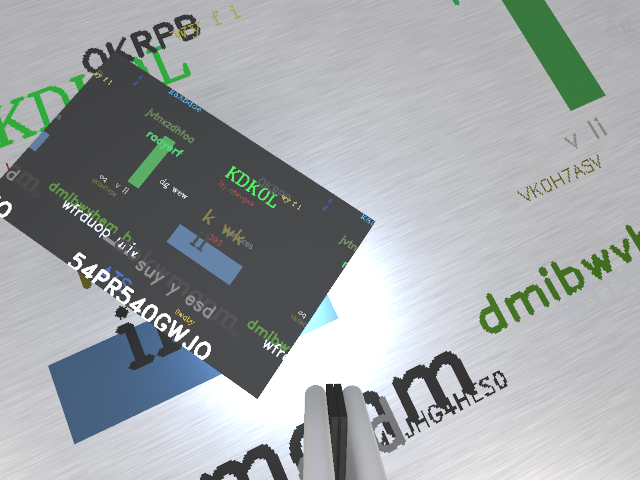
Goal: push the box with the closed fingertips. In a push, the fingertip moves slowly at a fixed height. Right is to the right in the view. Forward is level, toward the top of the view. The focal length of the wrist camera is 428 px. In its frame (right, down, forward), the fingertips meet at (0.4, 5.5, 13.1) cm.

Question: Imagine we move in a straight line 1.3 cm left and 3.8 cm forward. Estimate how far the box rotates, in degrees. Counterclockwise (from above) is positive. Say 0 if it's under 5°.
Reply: 11

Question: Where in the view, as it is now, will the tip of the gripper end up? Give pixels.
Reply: (292, 295)

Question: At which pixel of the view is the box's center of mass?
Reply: (196, 227)
